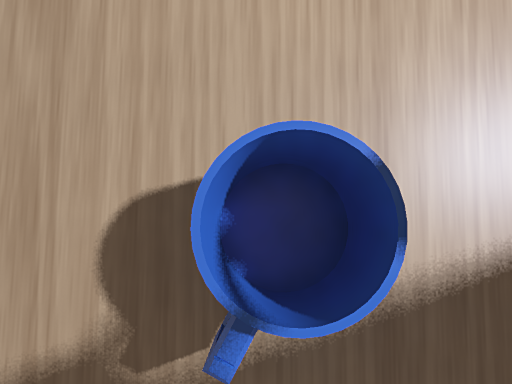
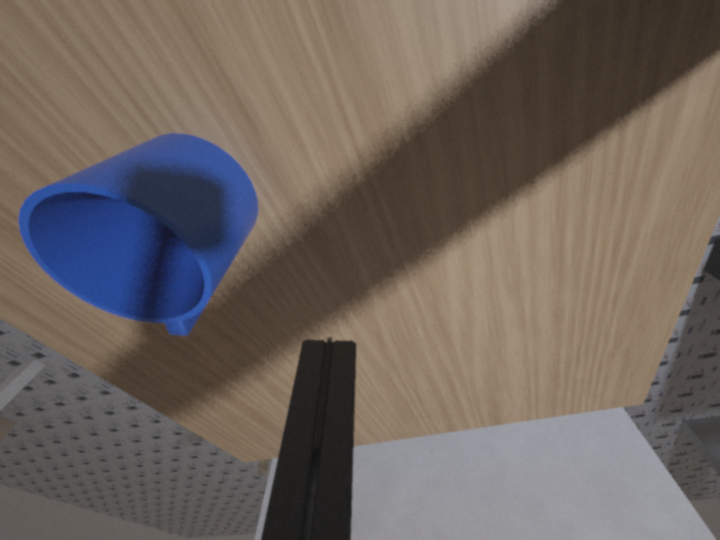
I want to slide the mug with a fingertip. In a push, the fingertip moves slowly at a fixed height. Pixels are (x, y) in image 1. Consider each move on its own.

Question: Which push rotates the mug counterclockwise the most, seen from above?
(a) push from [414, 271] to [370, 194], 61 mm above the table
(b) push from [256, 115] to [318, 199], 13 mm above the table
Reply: (a)

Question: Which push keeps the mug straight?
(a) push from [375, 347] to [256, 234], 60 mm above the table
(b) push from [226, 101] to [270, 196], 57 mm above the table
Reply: (b)
